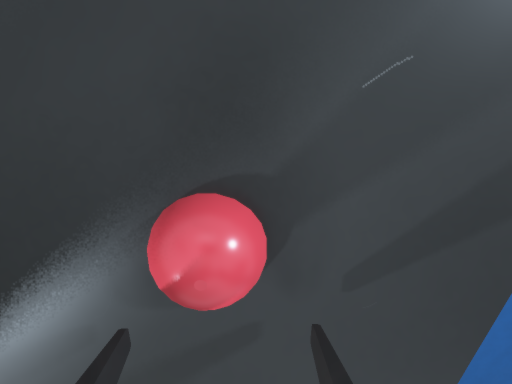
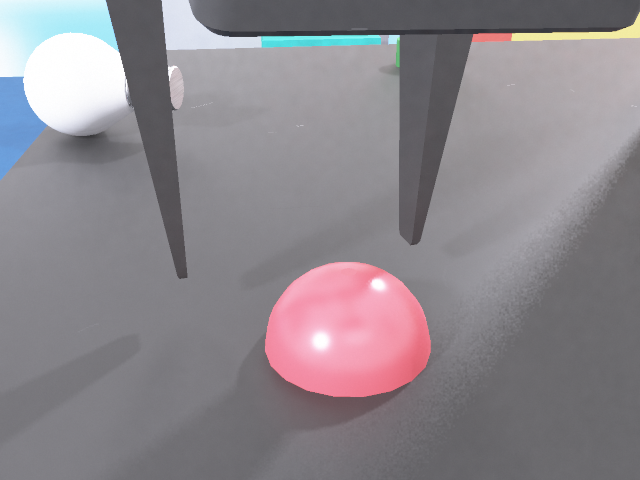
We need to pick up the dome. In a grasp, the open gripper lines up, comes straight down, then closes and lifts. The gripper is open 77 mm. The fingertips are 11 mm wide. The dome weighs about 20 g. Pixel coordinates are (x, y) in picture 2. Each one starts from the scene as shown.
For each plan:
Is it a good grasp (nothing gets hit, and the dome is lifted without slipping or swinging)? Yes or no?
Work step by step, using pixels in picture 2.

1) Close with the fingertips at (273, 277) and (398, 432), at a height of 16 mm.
Way in: clear.
The fingers overlap it by 7 mm from their tips.
They meet a corner or a slope.
That's too steep for friction to hold.
Answer: No

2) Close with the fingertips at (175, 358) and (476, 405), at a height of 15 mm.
Way in: clear.
Between the pads: nothing. They close 12 mm to the side of it.
Answer: No
